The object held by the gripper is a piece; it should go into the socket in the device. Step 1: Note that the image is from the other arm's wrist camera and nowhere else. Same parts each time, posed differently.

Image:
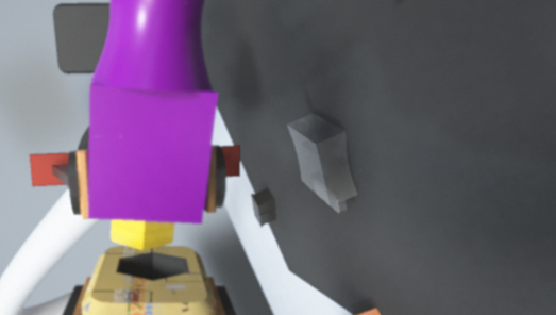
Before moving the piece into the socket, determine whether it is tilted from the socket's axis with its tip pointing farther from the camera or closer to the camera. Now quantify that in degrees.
farther, 8°
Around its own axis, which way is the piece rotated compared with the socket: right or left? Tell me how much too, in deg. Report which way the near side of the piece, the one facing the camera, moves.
right, 3°
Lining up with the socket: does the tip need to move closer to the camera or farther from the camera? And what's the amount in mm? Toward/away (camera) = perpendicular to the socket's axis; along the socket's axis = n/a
farther, 5.9 mm
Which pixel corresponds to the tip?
x=141, y=235
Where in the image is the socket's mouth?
x=152, y=265
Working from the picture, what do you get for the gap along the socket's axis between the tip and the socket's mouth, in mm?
10.8 mm

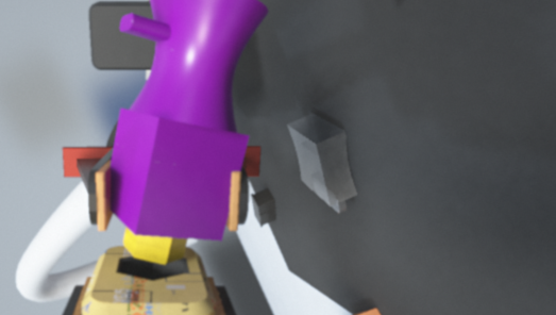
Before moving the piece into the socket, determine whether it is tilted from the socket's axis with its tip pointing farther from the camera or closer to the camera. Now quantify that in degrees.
farther, 1°
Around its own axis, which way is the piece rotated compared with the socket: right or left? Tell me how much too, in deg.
right, 24°
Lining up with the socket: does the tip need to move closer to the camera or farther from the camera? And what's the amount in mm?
closer, 4.2 mm
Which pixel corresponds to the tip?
x=152, y=252
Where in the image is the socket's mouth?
x=152, y=265
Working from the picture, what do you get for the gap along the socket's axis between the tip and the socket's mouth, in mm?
2.5 mm

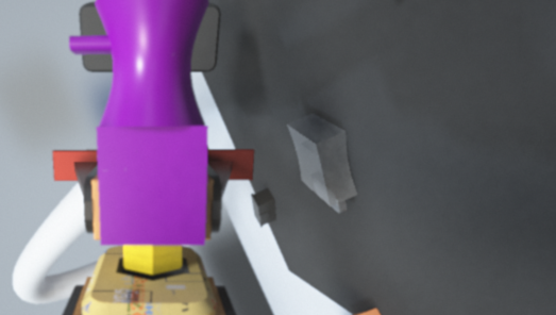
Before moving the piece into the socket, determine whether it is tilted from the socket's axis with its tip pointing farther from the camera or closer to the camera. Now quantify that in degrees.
0°
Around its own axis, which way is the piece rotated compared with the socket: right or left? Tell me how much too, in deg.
0°
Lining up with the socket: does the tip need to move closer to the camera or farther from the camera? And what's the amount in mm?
0.0 mm
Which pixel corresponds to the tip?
x=152, y=262
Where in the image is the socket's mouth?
x=152, y=265
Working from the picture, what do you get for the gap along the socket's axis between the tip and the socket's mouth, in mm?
0.7 mm

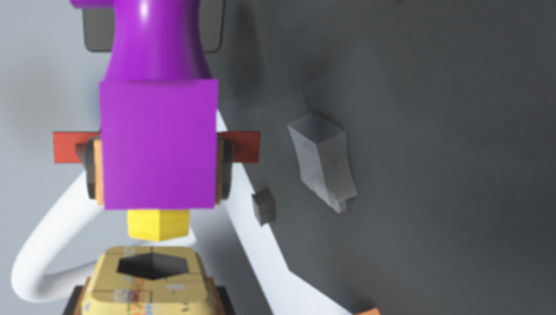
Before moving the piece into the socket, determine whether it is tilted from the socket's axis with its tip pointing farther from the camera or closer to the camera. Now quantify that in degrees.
farther, 1°
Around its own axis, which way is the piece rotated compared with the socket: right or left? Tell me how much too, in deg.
0°
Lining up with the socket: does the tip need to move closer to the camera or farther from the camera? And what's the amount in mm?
farther, 2.9 mm
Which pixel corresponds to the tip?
x=158, y=231
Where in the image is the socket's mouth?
x=152, y=265
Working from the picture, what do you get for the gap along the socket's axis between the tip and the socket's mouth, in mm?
10.9 mm

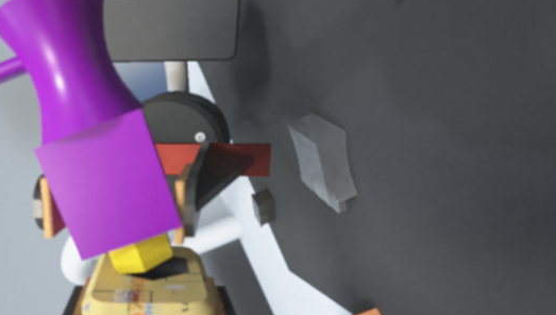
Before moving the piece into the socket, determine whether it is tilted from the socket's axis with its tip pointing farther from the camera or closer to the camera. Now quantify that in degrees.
farther, 1°
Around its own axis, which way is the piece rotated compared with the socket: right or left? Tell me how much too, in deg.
0°
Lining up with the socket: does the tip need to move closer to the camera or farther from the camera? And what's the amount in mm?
farther, 2.7 mm
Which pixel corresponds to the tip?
x=145, y=259
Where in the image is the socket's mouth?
x=152, y=265
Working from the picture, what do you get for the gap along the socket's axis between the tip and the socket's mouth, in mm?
2.8 mm

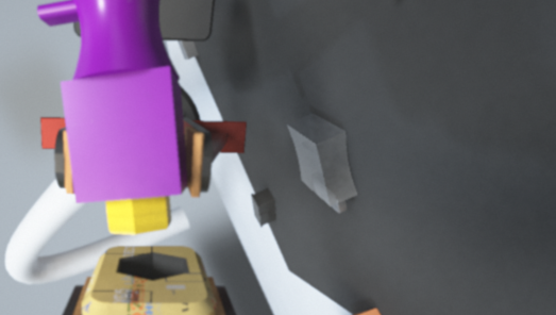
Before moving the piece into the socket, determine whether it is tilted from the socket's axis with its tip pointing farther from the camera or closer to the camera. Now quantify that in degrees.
closer, 6°
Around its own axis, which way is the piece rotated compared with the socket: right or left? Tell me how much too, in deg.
left, 9°
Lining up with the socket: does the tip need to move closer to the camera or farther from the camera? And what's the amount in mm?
farther, 2.3 mm
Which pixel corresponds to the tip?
x=141, y=228
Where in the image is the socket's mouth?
x=152, y=265
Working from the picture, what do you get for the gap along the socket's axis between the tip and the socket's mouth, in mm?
11.8 mm

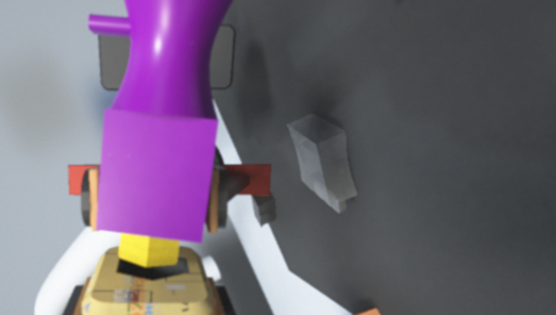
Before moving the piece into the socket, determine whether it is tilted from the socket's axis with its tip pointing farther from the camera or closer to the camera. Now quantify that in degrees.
0°
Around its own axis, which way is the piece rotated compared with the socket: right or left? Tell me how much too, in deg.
left, 4°
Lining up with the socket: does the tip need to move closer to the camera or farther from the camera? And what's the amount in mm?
farther, 1.9 mm
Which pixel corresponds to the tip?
x=148, y=255
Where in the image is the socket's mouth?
x=152, y=265
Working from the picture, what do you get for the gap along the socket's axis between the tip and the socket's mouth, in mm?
3.6 mm

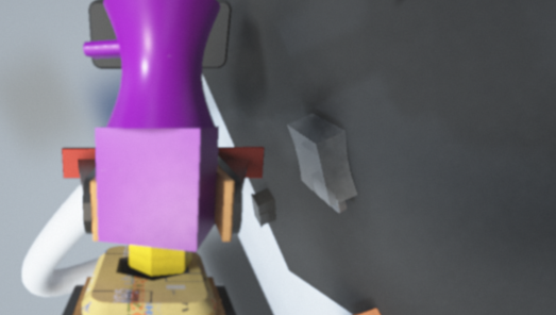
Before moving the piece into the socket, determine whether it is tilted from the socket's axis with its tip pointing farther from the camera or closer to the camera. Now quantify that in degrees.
0°
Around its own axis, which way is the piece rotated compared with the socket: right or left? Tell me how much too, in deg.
left, 18°
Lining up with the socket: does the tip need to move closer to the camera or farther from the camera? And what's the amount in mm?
0.0 mm
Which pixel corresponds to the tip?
x=160, y=264
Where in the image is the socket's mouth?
x=152, y=265
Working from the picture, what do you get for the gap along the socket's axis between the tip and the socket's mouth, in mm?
0.2 mm
